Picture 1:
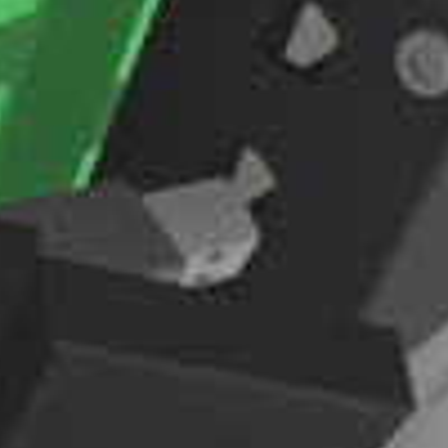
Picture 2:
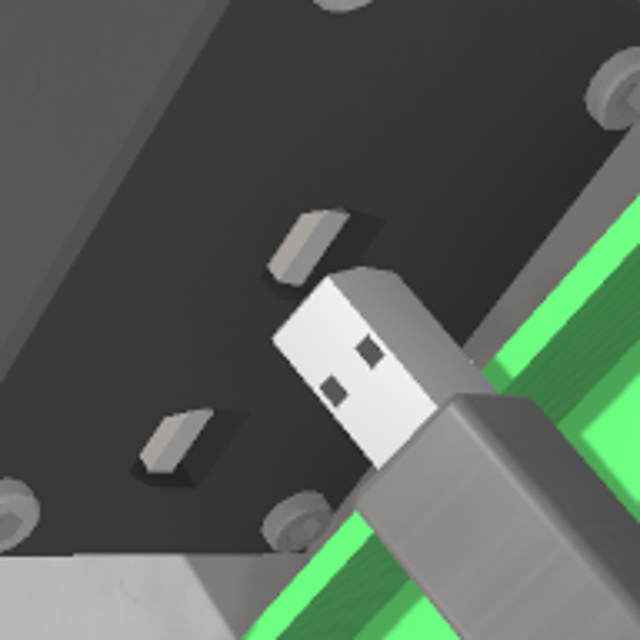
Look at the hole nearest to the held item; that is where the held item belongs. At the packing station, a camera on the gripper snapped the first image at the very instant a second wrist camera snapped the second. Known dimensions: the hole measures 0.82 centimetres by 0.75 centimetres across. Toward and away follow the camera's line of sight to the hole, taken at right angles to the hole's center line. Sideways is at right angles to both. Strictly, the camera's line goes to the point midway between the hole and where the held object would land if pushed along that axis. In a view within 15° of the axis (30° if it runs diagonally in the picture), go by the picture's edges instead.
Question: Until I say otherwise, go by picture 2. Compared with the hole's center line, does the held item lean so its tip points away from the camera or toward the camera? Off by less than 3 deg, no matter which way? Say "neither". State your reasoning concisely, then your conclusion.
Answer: If it were straight, the held item would be seen about 54° from end-on
It's seen about 66° from end-on
Its back end leans 66 - 54 = 12° away from the camera, so its tip points toward the camera
Answer: Toward
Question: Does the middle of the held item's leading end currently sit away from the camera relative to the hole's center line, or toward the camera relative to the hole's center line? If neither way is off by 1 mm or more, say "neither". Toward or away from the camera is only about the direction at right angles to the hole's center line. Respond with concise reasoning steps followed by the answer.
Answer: Picture 2: tip at (327, 309), hole at (319, 256)
Picture 1: tip at (229, 228), hole at (239, 180)
Let g be the gap along the axis, d the offset away from picture 2's camera, and s the offset to the right in picture 2
s ≈ -1.7 mm
In picture 2 it looks 3.0 mm out along the axis: 0.79 g + 0.61 d + 0.01 s = 3.0
In picture 1 it looks 3.7 mm across the axis (down is positive): -1.0 d + 0.01 s = 3.7
Solving: g = 6.7 mm, d = -3.7 mm
Answer: Toward
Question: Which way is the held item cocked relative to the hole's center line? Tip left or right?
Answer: Left
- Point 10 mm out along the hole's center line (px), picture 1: (179, 214)
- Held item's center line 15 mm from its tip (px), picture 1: (115, 259)
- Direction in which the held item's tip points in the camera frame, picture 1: [0.83, -0.21, 0.52]
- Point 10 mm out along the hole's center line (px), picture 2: (393, 353)
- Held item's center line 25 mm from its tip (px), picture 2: (571, 601)
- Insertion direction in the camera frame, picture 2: [-0.55, -0.72, 0.42]
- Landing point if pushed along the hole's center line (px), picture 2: (277, 244)
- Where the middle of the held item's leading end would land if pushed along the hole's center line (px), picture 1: (268, 205)
